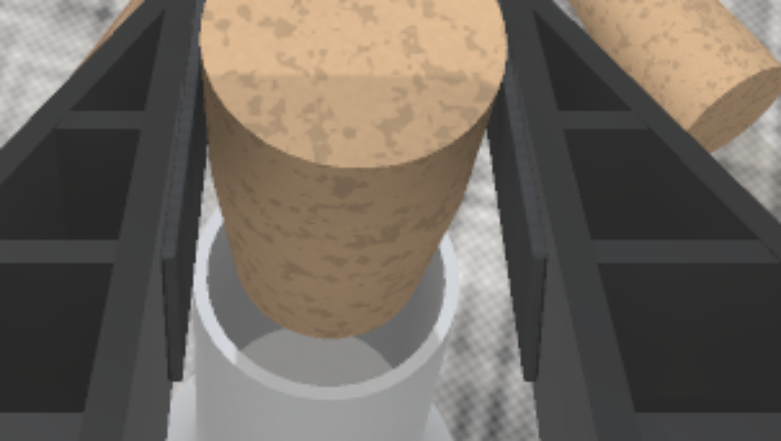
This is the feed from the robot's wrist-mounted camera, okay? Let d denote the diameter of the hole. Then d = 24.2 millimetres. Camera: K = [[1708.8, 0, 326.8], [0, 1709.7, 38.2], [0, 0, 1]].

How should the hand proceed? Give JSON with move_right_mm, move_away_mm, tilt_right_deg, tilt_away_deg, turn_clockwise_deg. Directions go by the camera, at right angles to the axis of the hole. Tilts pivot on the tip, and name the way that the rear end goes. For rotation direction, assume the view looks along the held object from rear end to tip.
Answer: {"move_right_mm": 0.0, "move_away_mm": -0.2, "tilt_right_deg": 0, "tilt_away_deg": 0, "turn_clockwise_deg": 0}
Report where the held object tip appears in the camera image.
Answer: (328, 251)
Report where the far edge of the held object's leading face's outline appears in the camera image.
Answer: (338, 170)
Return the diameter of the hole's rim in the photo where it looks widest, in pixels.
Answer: 239 px
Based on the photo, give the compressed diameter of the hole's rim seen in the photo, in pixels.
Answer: 213 px
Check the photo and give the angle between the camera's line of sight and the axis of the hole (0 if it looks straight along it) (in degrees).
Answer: 27°
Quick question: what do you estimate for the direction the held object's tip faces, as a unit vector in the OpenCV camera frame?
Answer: [-0.05, 0.57, 0.82]
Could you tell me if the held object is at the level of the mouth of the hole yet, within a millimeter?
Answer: No
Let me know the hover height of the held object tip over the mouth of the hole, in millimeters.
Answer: 4.6 mm
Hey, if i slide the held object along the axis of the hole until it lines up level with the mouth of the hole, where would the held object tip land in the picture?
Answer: (326, 272)
